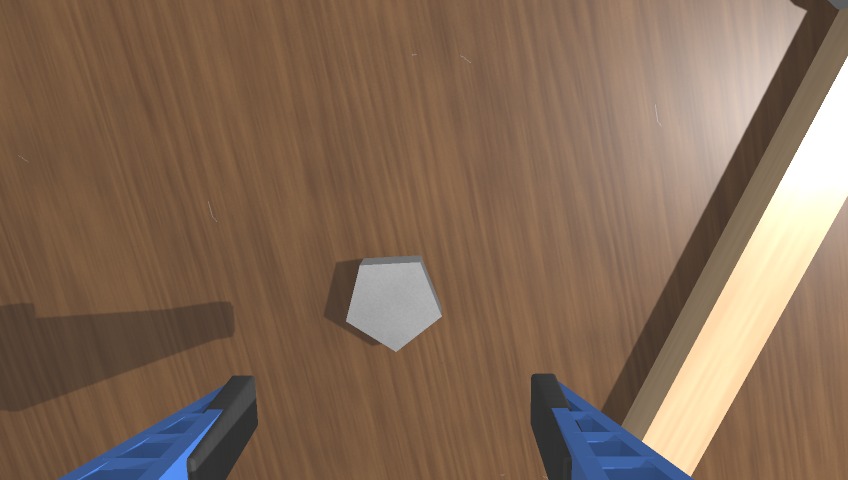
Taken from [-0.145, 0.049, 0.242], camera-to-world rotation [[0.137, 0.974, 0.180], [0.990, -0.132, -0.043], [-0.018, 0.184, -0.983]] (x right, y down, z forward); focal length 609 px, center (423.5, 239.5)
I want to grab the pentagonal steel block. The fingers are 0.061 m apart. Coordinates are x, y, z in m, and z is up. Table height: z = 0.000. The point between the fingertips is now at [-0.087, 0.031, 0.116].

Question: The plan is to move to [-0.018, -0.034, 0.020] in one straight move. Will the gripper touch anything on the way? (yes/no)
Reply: no

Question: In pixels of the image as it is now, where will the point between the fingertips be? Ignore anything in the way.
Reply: [273, 471]

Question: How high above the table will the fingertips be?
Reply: 0.020 m
